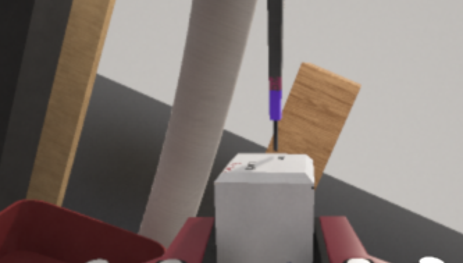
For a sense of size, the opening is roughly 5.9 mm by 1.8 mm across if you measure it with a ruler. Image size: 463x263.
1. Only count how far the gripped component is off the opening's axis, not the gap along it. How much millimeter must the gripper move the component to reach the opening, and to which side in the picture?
1.5 mm to the right
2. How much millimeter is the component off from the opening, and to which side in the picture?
1.5 mm to the left
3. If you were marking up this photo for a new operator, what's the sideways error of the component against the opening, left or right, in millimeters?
Left, 1.5 mm
